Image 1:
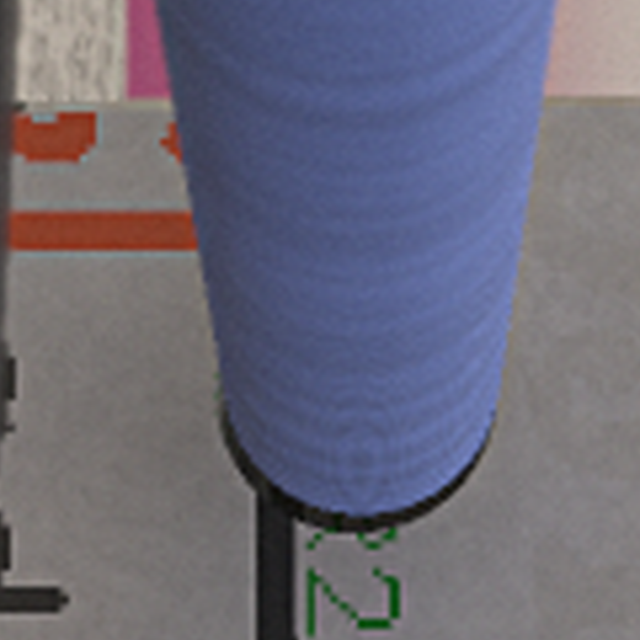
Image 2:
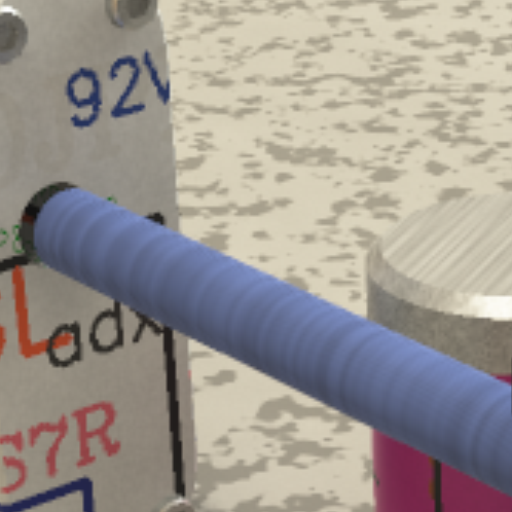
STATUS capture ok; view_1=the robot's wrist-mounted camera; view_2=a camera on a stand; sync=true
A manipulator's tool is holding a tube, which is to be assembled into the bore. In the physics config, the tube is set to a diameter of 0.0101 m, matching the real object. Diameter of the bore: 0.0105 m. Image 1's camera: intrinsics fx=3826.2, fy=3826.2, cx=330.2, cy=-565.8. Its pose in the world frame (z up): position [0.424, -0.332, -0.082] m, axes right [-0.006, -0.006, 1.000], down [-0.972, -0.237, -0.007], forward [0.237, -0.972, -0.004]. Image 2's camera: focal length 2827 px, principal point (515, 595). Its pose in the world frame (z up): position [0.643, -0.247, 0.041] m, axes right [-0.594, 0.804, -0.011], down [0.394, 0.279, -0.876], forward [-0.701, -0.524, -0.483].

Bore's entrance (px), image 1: (355, 388)
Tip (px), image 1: (361, 372)
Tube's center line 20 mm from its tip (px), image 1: (359, 244)
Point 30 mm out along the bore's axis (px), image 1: (355, 183)
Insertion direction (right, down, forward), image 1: [0.01, 0.43, 0.90]
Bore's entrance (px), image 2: (56, 225)
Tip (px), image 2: (69, 230)
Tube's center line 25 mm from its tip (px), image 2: (196, 290)
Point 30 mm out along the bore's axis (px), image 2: (207, 297)
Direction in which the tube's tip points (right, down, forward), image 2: [-0.67, -0.35, 0.65]
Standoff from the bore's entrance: 0.0028 m
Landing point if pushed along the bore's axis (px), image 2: (56, 223)
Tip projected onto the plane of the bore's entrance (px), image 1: (361, 388)
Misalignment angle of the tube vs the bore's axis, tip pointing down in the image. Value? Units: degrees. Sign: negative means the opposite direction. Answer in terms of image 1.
0
